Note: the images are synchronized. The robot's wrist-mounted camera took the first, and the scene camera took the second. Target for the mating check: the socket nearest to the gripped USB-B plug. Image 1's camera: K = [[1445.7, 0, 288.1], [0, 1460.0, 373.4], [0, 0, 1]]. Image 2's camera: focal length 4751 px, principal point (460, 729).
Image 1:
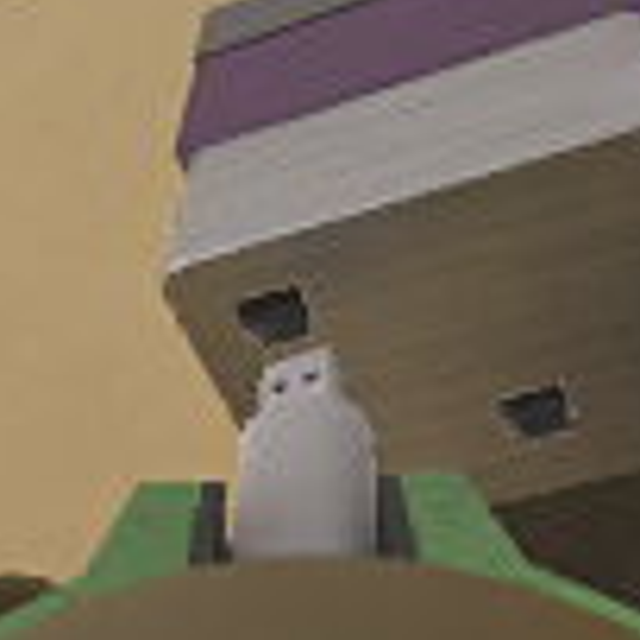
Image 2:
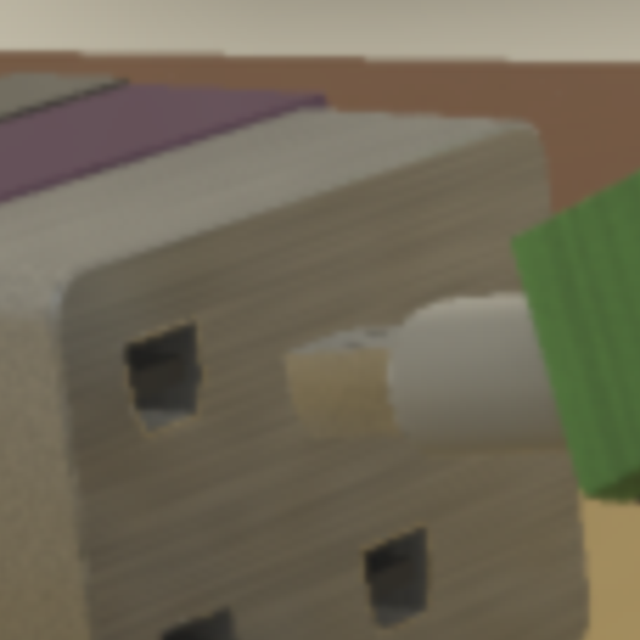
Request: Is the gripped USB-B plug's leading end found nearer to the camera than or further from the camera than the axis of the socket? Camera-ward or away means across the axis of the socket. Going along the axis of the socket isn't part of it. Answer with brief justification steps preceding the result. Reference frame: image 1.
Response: Image 1: tip at (307, 381), socket at (276, 318)
Image 2: tip at (318, 386), socket at (165, 378)
Let g be the gap along the axis, d the offset away from image 1's camera, and s the offset to the right in image 1
s ≈ 4.5 mm
In image 1 it looks 6.6 mm out along the axis: 0.61 g + 0.79 d - 0.02 s = 6.6
In image 2 it looks 12.4 mm out along the axis: 0.73 g - 0.11 d + 0.68 s = 12.4
Solving: g = 12.6 mm, d = -1.3 mm
Answer: nearer

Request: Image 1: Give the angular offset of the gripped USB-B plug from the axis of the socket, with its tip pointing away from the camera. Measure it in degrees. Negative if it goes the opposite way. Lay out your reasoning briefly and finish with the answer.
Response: If it were straight, the gripped USB-B plug would be seen about 40° from end-on
It's seen about 32° from end-on
Its rear end leans 40 - 32 = 8° nearer to the camera, so its tip points further from the camera
Answer: 8

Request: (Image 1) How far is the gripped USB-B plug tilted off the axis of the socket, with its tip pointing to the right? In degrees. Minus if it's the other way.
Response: -2

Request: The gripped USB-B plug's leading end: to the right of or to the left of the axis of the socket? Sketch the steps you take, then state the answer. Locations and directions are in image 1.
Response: Tip at (307, 381), socket at (276, 318)
Gap along the axis ≈ 12.6 mm
Pushed straight in, it lands at (314, 313)
Its miss has a component of 37.6 px to the right
Scale that way ≈ 8.29 px/mm
Offset = 37.6 / 8.29 = 4.5 mm
Answer: right
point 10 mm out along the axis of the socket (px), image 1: (268, 371)
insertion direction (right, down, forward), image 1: [0.07, -0.64, 0.77]
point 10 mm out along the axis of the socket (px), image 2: (255, 388)
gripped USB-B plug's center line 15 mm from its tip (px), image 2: (469, 376)
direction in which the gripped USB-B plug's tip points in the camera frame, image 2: [-0.81, 0.01, 0.59]
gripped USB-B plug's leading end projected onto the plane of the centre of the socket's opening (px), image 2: (205, 374)

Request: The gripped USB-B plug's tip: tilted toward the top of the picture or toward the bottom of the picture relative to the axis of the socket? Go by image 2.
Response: down

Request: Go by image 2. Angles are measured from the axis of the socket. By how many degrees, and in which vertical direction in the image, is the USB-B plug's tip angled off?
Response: 8° down

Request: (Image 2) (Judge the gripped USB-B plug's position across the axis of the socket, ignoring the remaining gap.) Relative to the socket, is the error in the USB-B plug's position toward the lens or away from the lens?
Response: Away from the lens
